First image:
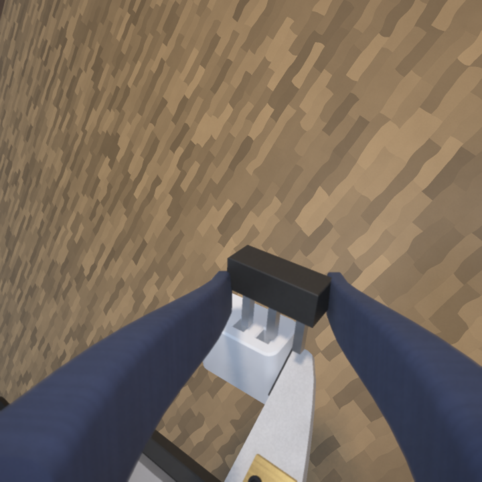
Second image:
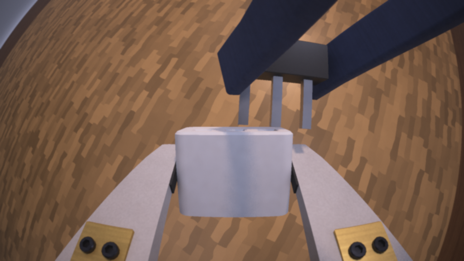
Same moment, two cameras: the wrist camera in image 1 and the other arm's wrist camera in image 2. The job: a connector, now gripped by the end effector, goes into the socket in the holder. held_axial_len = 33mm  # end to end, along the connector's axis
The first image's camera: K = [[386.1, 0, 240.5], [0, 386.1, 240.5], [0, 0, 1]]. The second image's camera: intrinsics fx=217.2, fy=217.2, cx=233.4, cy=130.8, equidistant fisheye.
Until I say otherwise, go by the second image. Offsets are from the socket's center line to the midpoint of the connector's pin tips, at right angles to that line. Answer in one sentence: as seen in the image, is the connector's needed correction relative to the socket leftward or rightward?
Its needed correction is leftward.

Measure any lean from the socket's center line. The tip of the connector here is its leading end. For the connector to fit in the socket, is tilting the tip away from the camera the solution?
Yes

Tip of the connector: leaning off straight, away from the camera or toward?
Toward

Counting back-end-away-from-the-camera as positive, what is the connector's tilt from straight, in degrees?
6 degrees

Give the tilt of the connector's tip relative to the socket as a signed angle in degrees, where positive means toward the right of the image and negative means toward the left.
-3°

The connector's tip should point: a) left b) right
b
